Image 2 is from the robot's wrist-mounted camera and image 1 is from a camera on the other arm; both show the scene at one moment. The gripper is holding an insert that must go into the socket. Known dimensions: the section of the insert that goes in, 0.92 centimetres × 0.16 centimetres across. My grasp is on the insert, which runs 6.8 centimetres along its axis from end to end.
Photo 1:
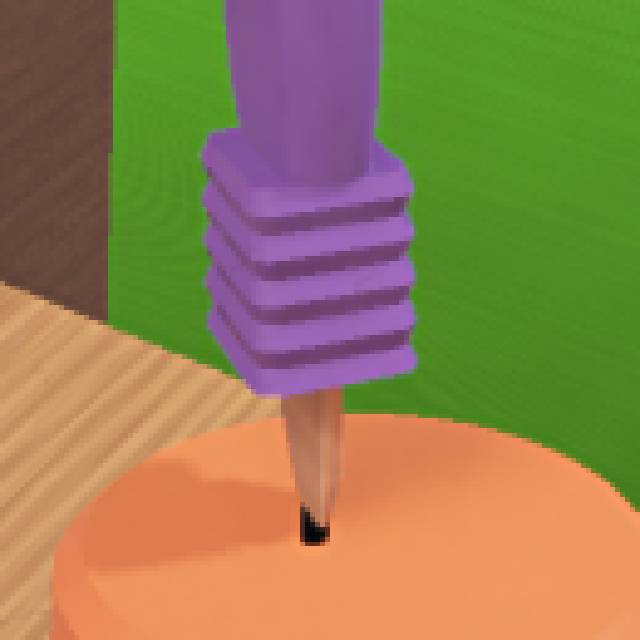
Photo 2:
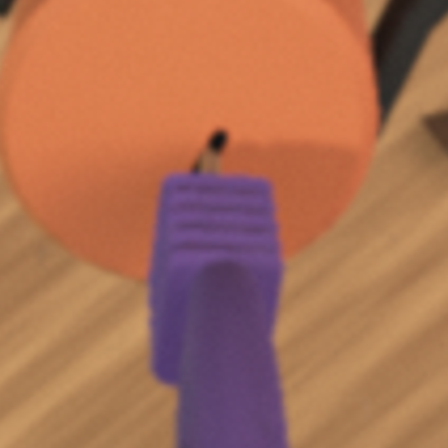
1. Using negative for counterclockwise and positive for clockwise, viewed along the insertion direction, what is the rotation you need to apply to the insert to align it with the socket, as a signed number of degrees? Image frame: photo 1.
+19°
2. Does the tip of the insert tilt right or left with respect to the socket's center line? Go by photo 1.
right
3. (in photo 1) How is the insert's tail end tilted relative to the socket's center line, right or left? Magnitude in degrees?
left, 4 degrees
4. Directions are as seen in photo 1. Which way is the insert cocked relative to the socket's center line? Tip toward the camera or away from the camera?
away
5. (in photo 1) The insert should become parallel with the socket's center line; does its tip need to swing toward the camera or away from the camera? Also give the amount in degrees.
toward, 2 degrees
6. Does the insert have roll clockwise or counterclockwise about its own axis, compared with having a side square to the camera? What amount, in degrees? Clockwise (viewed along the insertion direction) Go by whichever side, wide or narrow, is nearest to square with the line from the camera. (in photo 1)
counterclockwise, 17 degrees
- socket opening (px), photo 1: (315, 509)
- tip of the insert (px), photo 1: (313, 507)
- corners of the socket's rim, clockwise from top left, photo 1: (303, 476), (331, 477), (328, 545), (298, 545)
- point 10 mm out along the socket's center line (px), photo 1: (322, 356)
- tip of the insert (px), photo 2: (204, 168)
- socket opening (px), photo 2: (203, 166)
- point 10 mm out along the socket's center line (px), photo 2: (200, 229)
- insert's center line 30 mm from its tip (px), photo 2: (222, 382)
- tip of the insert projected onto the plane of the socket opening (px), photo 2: (204, 167)
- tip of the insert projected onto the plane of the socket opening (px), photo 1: (313, 510)
